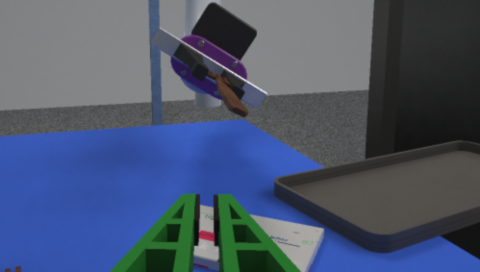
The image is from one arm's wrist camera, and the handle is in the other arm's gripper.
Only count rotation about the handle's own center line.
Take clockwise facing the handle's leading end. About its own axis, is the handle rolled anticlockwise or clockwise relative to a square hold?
anticlockwise
